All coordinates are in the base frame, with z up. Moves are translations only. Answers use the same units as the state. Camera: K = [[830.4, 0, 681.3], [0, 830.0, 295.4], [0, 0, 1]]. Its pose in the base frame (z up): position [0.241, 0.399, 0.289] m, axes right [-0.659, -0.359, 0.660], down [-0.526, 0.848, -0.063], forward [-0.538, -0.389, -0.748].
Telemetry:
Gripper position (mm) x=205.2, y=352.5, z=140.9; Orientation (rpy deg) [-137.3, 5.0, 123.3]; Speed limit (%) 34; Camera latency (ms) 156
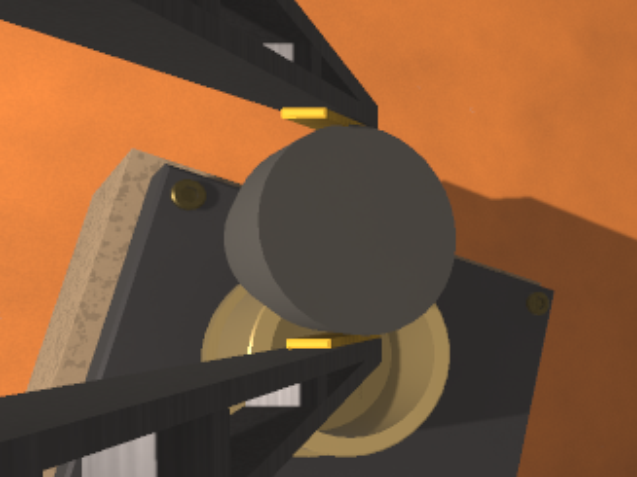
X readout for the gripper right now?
205.2 mm
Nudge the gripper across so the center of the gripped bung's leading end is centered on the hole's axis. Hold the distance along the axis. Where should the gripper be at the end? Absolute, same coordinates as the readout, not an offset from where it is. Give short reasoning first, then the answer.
Now at x=205.2, y=352.5, z=140.9
Move by x=-24.2, y=9.9, z=0.0
x: 205.2 - 24.2 = 181.0
y: 352.5 + 9.9 = 362.4
z: 140.9 + 0.0 = 140.9
Final answer: x=181.0, y=362.4, z=140.9
